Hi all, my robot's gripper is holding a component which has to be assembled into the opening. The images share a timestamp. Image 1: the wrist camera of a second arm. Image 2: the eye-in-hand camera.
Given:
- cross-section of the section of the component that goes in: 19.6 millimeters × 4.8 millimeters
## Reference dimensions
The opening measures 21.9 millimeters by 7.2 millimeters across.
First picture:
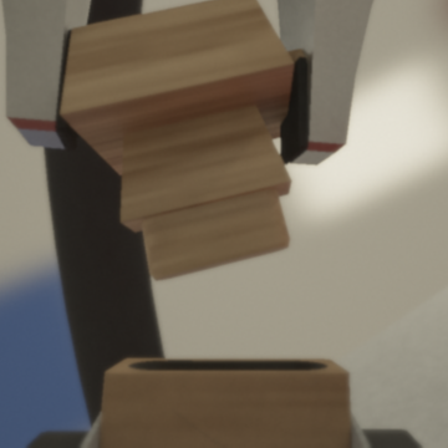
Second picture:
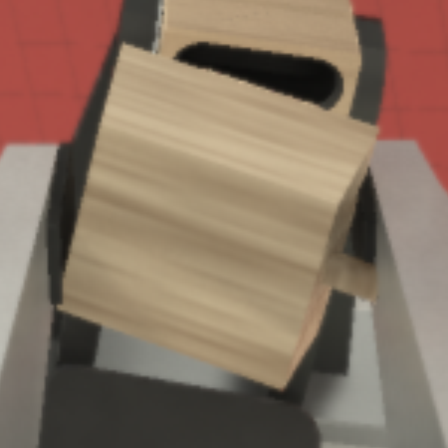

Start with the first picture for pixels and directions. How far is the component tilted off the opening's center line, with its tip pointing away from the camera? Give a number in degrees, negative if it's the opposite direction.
-4
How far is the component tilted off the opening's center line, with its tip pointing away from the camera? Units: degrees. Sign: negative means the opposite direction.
-4
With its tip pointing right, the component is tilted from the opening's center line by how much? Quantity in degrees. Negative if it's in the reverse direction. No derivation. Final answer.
14
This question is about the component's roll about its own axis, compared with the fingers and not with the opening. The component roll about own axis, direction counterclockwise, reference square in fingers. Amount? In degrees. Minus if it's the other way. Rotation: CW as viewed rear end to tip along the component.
-14
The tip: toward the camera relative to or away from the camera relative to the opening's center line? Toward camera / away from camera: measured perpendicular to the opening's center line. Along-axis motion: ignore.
away
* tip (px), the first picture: (222, 263)
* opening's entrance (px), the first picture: (229, 365)
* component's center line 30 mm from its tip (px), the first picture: (181, 72)
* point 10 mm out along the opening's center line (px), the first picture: (231, 278)
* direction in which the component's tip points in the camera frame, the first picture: [0.24, 0.91, -0.33]
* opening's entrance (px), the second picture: (257, 79)
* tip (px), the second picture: (256, 103)
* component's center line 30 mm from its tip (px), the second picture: (200, 237)
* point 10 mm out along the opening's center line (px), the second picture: (259, 122)
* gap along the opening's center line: 12.1 mm
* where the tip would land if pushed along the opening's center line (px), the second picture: (253, 51)
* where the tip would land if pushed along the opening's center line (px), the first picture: (219, 360)
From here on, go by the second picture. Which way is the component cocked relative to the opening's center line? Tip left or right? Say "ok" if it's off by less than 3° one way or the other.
right
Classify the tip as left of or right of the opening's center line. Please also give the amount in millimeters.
left, 0.2 mm
